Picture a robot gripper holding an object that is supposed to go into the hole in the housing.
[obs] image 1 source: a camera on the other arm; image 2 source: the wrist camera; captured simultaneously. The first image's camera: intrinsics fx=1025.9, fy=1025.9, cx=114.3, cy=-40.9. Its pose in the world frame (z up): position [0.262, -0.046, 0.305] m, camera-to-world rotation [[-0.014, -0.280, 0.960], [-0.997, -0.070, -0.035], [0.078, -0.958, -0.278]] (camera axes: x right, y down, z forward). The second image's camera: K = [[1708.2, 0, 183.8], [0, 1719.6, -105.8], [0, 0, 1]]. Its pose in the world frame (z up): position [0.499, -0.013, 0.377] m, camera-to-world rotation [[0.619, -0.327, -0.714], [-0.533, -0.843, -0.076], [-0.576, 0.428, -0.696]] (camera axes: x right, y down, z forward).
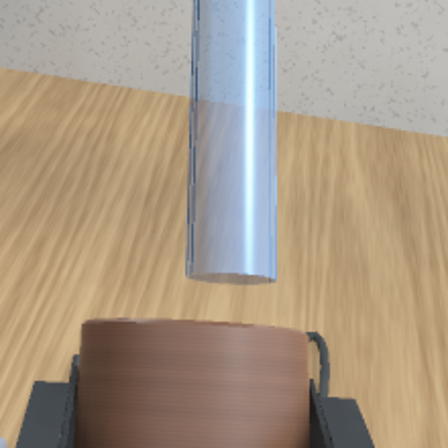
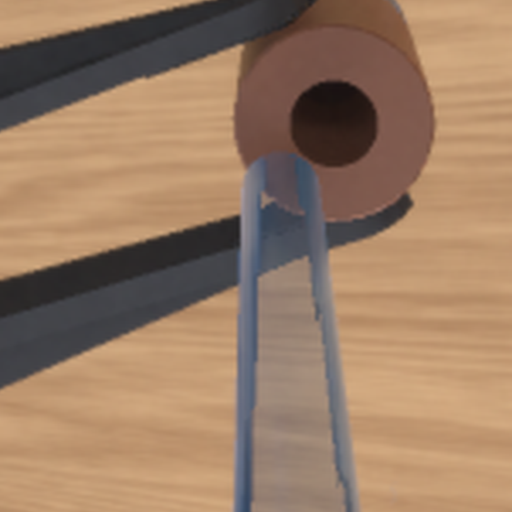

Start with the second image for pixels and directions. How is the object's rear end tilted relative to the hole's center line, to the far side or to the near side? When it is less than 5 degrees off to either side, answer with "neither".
neither
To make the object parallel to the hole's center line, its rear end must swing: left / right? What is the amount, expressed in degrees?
Left, 1 degree
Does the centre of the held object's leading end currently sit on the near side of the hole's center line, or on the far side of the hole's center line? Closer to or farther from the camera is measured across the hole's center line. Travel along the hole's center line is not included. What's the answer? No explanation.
Far side
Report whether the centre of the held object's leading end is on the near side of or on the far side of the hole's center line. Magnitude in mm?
Far side, 6.6 mm
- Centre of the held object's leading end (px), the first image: [230, 278]
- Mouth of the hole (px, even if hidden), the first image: [193, 327]
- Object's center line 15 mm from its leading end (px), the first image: [232, 132]
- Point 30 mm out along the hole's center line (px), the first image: [199, 57]
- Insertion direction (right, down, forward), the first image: [-0.05, 0.92, -0.38]
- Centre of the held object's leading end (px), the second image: [280, 190]
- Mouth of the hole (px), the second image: [333, 124]
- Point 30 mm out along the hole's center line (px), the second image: [341, 201]
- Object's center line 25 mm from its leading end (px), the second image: [284, 262]
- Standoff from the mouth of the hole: 4.3 mm
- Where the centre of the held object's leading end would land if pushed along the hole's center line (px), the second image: [280, 179]
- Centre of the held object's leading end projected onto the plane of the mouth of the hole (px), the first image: [230, 323]
